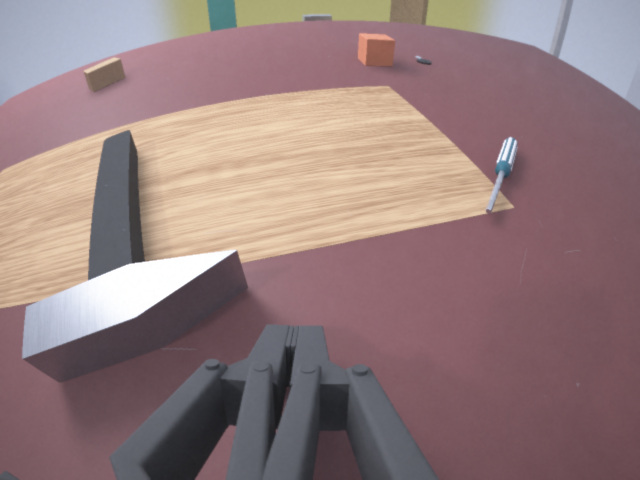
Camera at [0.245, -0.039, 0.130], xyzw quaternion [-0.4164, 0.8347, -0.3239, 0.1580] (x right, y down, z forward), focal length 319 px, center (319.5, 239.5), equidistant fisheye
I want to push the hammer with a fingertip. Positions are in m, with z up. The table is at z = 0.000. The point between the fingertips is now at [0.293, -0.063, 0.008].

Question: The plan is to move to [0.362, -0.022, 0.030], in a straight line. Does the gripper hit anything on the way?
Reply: Yes.

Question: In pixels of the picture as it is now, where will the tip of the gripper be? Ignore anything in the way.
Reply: [135, 252]
